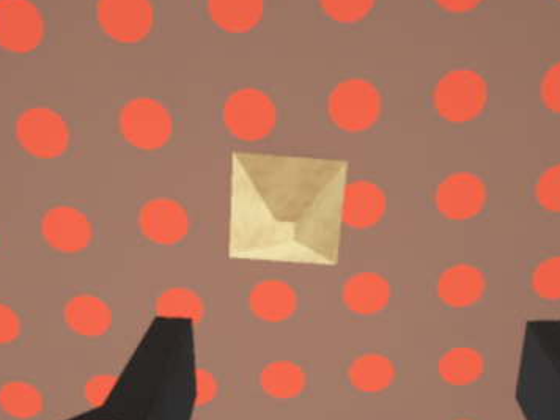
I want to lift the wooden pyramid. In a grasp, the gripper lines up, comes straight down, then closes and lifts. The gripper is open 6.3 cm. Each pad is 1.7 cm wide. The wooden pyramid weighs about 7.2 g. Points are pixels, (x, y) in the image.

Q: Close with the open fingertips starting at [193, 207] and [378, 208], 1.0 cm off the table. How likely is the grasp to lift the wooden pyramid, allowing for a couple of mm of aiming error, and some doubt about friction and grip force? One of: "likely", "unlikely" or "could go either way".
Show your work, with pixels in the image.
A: Way in: clear.
The fingers overlap it by 1.0 cm from their tips.
They meet a corner or a slope.
That's too steep for friction to hold.
Answer: unlikely
